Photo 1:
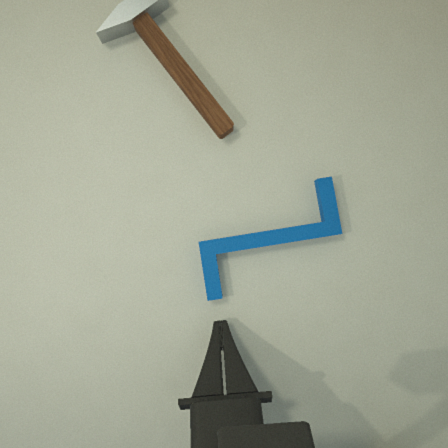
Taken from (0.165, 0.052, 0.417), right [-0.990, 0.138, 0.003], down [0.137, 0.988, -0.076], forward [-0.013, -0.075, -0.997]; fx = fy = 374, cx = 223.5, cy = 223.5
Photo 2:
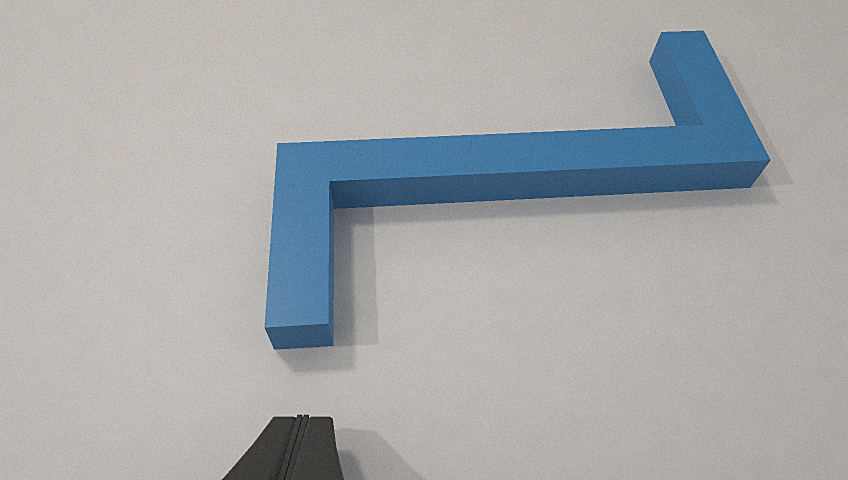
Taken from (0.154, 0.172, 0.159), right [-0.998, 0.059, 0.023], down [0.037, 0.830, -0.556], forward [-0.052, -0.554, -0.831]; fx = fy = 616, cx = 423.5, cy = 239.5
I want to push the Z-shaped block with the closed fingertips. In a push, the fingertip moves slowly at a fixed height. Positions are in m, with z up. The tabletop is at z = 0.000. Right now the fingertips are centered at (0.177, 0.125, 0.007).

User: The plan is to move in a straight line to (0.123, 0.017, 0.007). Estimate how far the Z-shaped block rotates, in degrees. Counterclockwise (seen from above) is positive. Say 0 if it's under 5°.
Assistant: -19

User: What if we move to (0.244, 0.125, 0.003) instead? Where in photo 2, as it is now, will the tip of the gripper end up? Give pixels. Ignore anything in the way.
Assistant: (32, 449)

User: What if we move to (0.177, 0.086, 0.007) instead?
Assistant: (310, 290)
